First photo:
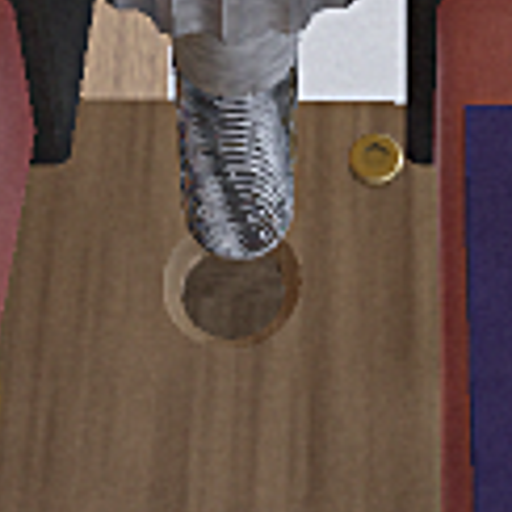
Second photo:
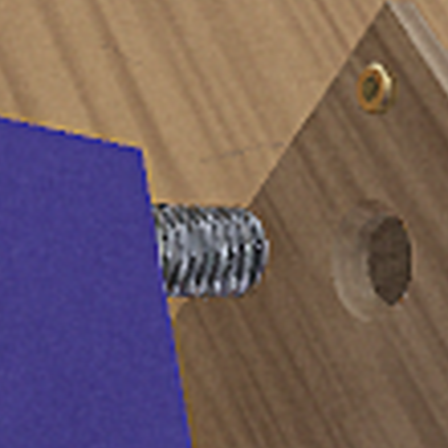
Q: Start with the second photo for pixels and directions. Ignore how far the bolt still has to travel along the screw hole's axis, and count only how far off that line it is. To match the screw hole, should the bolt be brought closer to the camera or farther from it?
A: Farther
